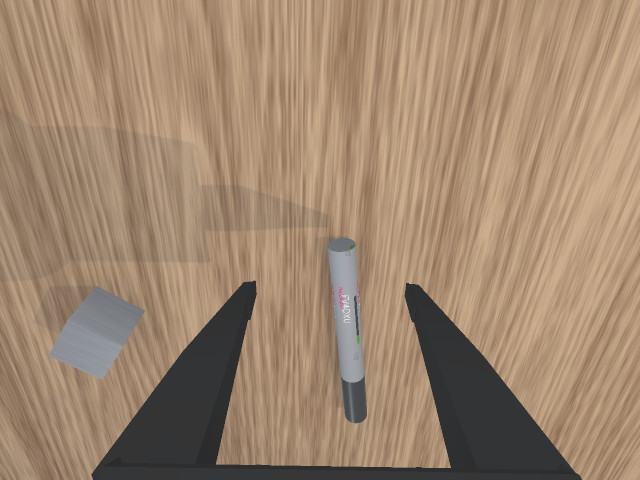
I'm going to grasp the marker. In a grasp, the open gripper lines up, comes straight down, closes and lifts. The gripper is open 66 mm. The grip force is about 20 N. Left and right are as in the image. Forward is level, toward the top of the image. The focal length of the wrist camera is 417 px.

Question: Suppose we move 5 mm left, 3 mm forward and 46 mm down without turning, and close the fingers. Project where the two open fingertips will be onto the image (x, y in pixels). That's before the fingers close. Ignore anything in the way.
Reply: [260, 232] and [382, 234]

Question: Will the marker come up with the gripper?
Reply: No

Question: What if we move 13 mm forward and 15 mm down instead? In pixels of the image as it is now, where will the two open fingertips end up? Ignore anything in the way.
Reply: [259, 245] and [402, 247]

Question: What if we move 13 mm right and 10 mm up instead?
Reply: [282, 301] and [439, 303]
